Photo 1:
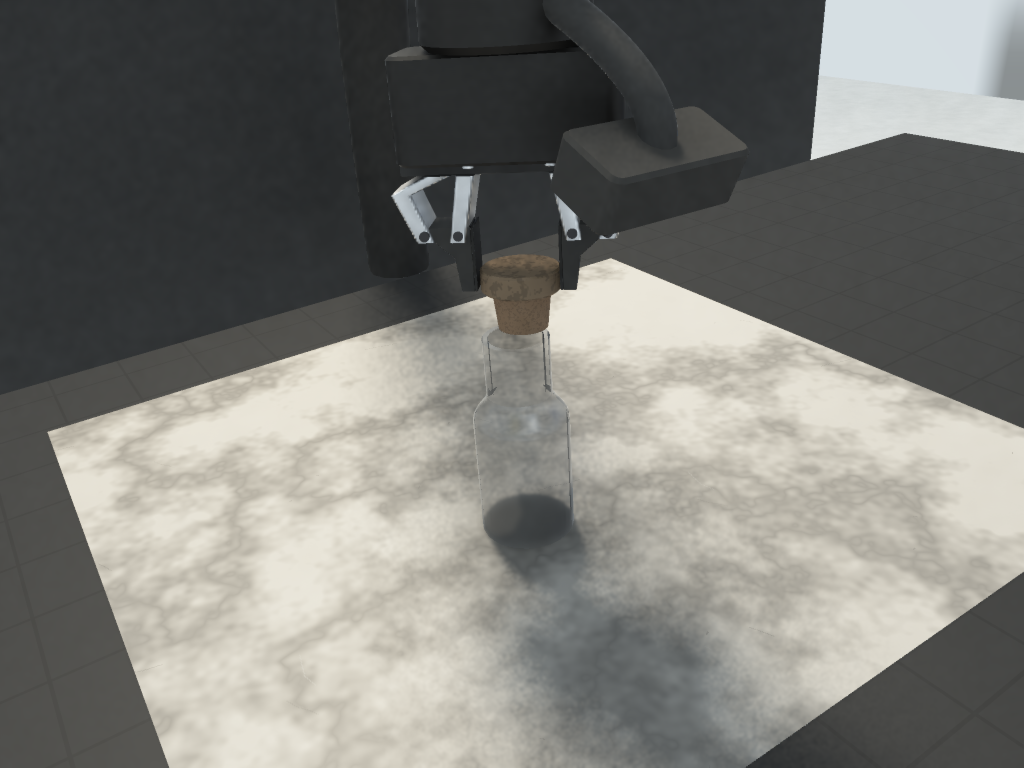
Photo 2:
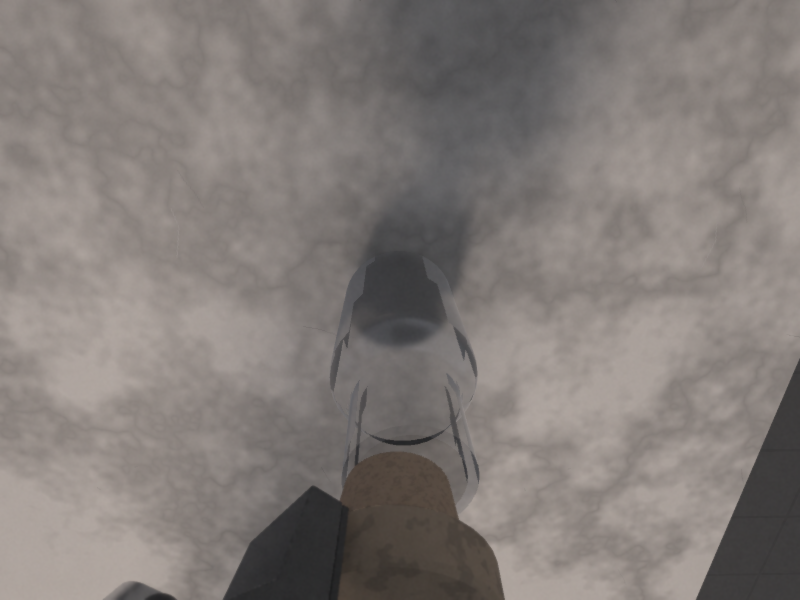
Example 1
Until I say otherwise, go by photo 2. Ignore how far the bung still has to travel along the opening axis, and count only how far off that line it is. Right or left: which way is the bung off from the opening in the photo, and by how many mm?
Left, 3.1 mm
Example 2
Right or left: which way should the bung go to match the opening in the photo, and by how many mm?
Right, 3.1 mm
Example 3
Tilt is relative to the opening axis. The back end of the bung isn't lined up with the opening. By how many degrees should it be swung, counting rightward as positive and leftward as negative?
+2°
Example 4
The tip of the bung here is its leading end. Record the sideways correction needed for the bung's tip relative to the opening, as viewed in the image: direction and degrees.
Left, 2°
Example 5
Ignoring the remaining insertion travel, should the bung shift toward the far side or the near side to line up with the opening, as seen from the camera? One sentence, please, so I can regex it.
It should shift toward the far side.
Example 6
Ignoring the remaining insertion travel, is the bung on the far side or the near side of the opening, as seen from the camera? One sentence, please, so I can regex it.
It is on the near side.
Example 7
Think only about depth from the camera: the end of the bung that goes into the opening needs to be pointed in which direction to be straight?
Away from the camera
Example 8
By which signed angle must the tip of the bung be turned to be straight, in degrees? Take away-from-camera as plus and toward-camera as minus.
+2°
